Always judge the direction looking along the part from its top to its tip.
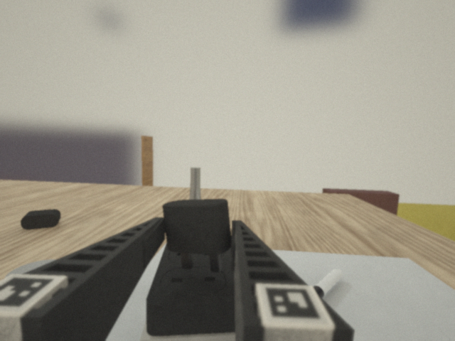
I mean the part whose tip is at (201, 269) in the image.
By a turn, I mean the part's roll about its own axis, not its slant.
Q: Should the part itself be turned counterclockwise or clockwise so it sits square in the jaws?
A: counterclockwise
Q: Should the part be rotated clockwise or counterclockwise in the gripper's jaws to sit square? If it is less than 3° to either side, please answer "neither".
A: counterclockwise
